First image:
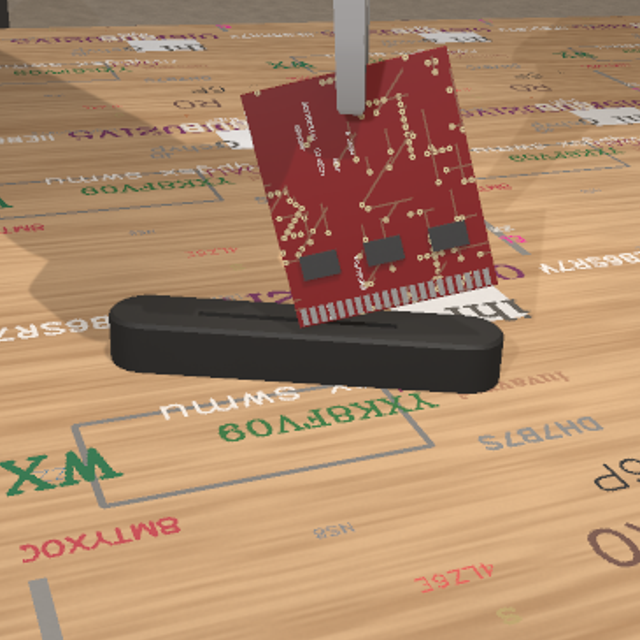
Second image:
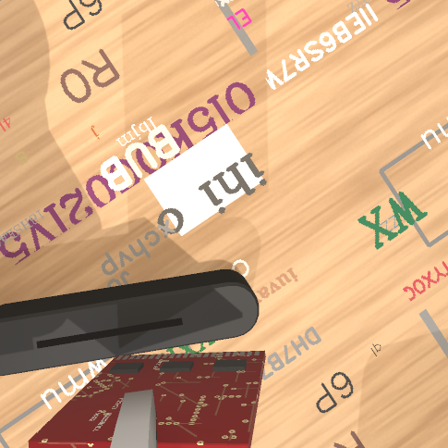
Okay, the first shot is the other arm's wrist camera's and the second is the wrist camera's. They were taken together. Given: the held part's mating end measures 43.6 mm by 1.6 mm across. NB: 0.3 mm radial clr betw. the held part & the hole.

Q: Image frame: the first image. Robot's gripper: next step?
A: Swing the held part's back end 16 degrees right and 14 degrees towards the camera, pivoting on its leading end. Move the held part 22 mm left and 7 mm away from the camera. Then slide it straight in.
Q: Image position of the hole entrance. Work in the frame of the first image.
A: (298, 319)
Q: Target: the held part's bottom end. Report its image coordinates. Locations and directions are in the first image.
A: (398, 306)
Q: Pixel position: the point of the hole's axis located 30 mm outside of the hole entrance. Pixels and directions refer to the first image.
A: (301, 191)
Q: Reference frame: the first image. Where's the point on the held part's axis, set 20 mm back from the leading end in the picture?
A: (377, 215)
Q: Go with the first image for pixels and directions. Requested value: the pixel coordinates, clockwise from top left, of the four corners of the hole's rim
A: (199, 311), (397, 324), (397, 328), (197, 315)
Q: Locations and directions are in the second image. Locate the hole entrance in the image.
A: (110, 333)
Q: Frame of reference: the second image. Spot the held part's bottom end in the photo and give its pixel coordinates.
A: (188, 355)
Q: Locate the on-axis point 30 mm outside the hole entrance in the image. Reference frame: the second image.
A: (103, 395)
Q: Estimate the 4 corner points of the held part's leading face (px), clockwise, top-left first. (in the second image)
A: (118, 355), (263, 350), (264, 356), (118, 361)
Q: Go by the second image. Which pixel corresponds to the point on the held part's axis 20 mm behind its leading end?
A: (171, 383)
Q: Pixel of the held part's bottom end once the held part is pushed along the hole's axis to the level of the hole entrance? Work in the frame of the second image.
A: (185, 341)
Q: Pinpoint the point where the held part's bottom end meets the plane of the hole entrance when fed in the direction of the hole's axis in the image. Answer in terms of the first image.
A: (396, 338)
